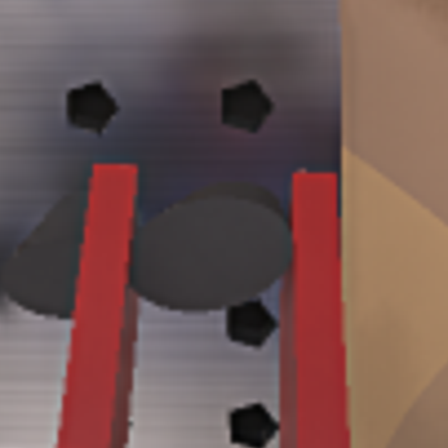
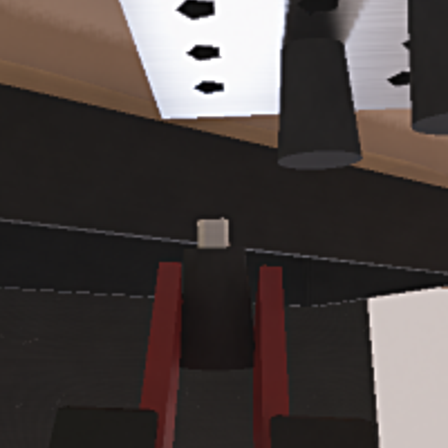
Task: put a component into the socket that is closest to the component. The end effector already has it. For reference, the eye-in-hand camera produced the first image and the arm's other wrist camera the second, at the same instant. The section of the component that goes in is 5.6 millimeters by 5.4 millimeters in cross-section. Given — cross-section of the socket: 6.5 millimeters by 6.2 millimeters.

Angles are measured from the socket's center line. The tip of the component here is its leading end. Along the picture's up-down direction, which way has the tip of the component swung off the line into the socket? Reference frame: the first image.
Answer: Downward

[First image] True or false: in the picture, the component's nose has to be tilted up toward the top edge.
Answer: True

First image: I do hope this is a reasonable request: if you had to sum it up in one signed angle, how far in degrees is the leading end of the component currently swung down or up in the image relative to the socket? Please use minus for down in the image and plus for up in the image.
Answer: -11°

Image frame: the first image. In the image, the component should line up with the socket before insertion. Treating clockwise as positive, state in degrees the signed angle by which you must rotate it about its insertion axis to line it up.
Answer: +11°

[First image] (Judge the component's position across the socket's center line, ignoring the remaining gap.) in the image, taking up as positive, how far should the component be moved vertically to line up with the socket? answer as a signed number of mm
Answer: +4.0 mm
